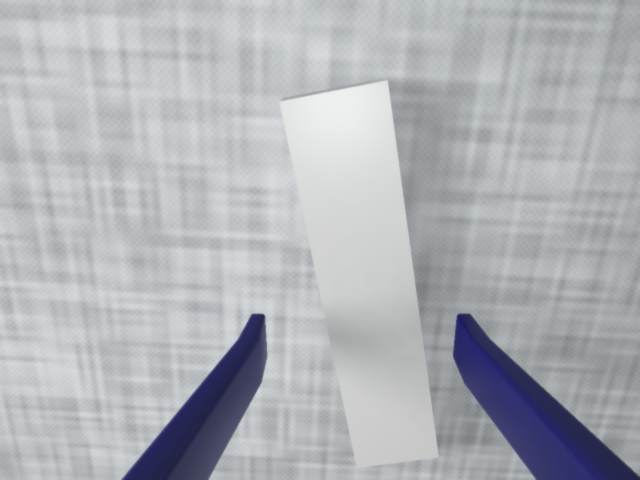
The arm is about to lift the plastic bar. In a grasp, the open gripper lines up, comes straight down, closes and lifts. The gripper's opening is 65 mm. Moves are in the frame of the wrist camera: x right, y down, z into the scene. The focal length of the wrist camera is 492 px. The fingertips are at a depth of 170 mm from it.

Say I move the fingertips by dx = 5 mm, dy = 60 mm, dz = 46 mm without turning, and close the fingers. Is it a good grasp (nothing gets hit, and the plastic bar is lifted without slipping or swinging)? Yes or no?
No

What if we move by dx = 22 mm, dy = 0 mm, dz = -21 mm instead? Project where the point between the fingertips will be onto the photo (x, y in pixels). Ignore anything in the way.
[437, 349]

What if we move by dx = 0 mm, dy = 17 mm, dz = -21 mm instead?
[365, 406]

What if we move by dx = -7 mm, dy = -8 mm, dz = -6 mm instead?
[339, 316]
